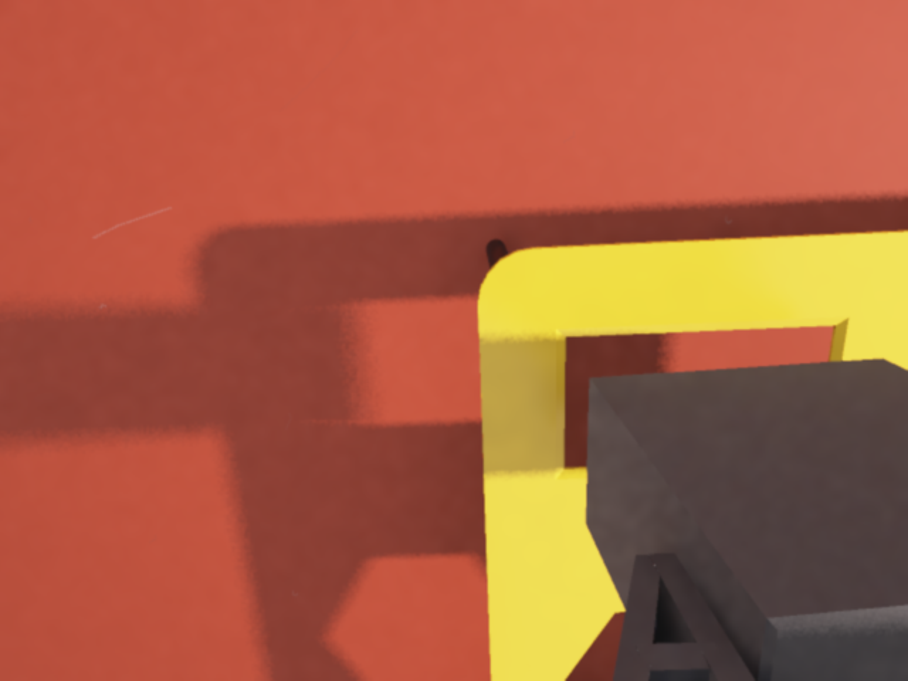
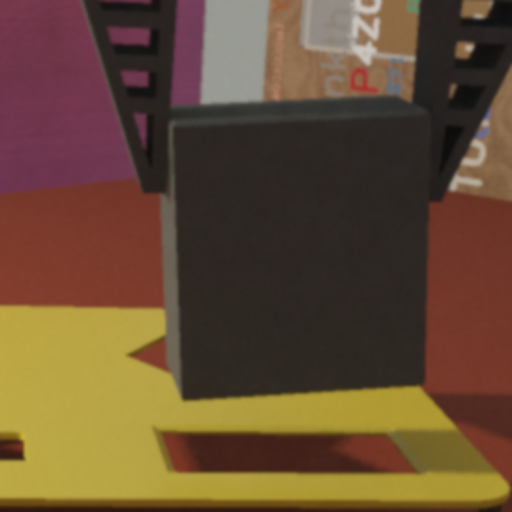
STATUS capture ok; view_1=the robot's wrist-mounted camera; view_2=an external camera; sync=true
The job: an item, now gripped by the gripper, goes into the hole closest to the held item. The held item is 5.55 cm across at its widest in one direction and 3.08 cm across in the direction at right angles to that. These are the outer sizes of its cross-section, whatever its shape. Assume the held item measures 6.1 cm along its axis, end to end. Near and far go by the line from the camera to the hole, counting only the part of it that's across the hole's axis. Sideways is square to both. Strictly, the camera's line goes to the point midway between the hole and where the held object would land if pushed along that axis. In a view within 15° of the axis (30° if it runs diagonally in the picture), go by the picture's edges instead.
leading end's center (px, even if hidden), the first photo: (728, 440)
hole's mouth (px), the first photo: (695, 401)
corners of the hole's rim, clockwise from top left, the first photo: (565, 337), (838, 326), (817, 461), (564, 471)
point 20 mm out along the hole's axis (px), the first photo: (732, 446)
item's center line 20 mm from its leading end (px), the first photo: (787, 498)
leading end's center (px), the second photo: (291, 376)
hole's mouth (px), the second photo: (286, 448)
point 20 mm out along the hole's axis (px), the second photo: (292, 367)
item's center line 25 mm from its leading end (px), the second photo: (291, 270)
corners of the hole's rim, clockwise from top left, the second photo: (160, 427), (387, 429), (420, 471), (175, 469)
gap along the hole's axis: 17.8 mm
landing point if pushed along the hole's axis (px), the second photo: (286, 448)
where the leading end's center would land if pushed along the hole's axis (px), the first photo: (695, 402)

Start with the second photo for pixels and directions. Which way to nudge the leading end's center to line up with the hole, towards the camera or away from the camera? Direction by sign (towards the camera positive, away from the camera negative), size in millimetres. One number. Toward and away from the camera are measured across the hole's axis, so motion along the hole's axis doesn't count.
0.0
